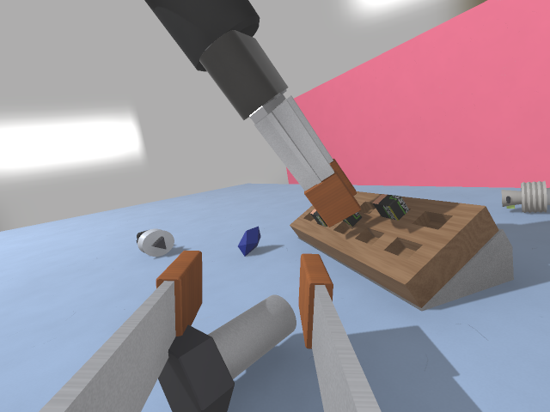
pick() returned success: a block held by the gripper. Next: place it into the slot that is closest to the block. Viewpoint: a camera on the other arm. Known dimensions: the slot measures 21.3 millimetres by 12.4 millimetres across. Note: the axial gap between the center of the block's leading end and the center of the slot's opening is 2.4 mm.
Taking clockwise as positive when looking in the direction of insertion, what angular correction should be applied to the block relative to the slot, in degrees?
-7°
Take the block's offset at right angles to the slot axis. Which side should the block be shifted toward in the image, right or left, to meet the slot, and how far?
Left, 8.4 mm
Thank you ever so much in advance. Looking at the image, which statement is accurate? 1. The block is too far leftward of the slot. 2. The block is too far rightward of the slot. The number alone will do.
2
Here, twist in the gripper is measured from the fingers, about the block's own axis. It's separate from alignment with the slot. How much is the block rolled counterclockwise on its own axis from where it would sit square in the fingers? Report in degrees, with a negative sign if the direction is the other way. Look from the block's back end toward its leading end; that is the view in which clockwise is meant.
23
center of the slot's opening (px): (344, 227)
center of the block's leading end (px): (351, 219)
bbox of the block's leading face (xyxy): [342, 212, 361, 226]
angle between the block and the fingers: 7 degrees
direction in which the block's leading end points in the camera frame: [0.65, 0.69, 0.33]
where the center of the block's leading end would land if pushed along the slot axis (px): (353, 221)
